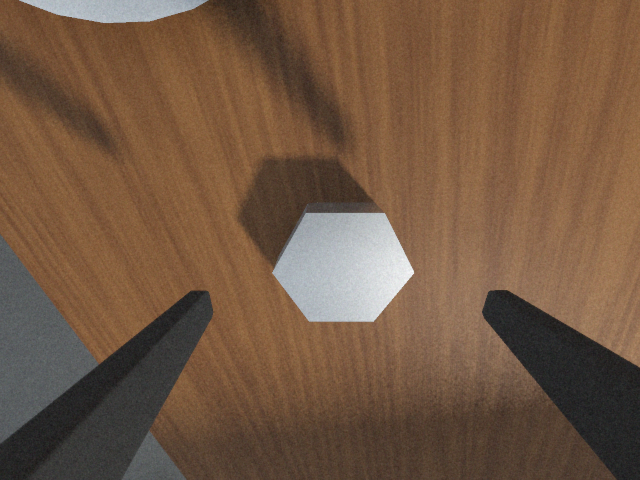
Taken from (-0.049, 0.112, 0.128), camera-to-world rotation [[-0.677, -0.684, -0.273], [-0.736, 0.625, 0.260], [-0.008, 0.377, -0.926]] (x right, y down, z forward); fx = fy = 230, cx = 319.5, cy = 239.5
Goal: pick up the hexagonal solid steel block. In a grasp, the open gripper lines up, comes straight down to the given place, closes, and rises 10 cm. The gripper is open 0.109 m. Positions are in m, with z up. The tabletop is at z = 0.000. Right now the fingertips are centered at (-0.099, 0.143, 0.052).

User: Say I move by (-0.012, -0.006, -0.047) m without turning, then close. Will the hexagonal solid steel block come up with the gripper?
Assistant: Yes.

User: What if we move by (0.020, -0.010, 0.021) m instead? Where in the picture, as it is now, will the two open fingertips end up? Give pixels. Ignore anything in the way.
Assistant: (143, 286) and (532, 285)

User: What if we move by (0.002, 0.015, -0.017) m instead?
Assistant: (204, 294) and (429, 294)

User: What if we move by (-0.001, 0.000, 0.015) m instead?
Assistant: (194, 331) and (515, 331)

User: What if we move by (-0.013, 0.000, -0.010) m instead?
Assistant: (243, 305) and (483, 305)
